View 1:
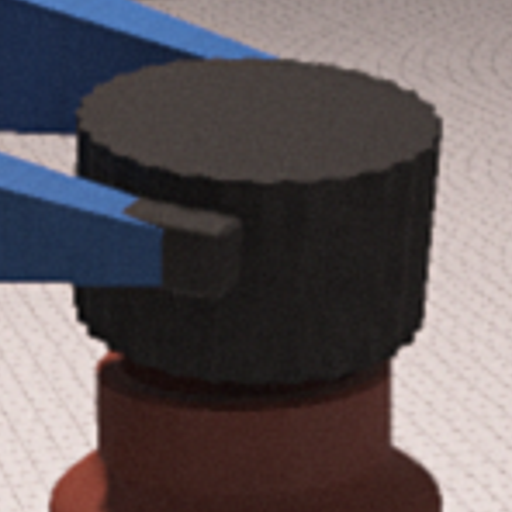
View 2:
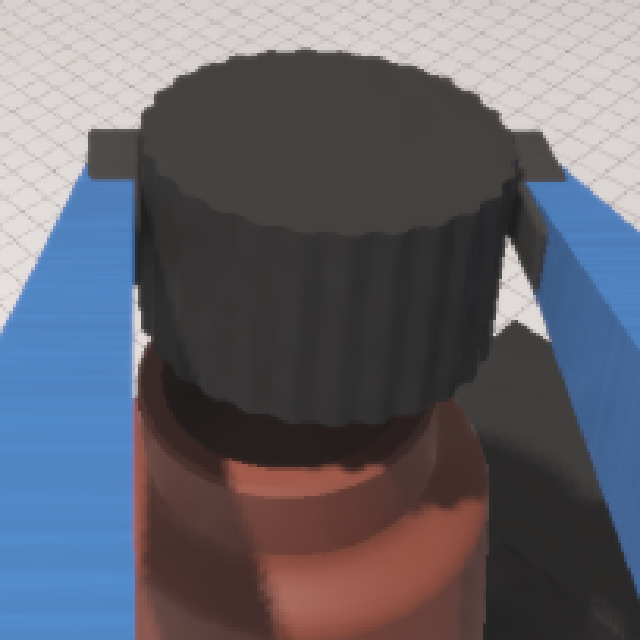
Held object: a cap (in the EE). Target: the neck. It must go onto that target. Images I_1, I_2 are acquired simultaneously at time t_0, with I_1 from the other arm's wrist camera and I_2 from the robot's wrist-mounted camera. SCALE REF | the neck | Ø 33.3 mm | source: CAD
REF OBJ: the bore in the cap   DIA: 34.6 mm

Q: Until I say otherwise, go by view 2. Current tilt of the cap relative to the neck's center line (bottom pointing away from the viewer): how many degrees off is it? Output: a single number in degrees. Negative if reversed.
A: -7
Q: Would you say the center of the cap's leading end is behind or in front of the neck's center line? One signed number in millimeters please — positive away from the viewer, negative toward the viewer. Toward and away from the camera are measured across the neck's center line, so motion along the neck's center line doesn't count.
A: +2.4
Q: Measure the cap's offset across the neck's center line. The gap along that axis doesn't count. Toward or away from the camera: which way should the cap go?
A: Toward the camera
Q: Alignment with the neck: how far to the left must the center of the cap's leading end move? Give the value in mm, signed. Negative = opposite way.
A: +3.5
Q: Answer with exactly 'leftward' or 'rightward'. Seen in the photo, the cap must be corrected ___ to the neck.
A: leftward
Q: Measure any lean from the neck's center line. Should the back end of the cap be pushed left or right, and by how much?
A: Left, 6°
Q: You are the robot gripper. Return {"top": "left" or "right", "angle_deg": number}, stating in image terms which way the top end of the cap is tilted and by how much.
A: {"top": "right", "angle_deg": 6}
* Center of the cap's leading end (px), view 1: (247, 307)
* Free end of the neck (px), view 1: (242, 360)
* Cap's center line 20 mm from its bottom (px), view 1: (257, 133)
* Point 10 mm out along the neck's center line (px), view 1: (242, 273)
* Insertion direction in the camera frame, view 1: [0.05, 0.93, 0.37]
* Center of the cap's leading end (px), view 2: (312, 306)
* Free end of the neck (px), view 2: (284, 370)
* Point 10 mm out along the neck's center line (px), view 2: (279, 304)
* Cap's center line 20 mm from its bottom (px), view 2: (324, 148)
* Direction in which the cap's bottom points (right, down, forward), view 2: [0.00, 0.90, 0.44]
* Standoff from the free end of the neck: 7.2 mm
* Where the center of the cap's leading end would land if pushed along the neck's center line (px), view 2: (314, 353)
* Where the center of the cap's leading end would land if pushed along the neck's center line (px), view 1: (248, 371)
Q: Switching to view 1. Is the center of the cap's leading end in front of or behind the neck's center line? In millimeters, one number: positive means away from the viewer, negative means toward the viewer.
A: -4.2
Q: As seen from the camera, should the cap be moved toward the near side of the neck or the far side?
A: far
